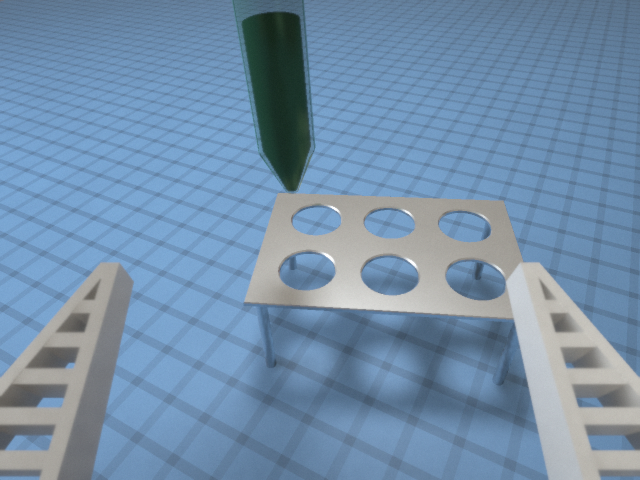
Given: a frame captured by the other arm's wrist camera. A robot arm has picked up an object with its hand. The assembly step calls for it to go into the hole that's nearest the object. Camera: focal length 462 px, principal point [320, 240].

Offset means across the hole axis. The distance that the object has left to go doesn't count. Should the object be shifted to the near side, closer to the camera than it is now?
Yes

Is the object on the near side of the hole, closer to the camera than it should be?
No

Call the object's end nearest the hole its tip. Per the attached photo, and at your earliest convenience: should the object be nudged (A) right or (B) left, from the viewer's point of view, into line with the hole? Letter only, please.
A

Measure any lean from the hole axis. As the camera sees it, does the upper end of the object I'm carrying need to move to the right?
Yes

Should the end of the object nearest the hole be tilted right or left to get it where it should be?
left

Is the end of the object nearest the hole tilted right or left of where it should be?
right
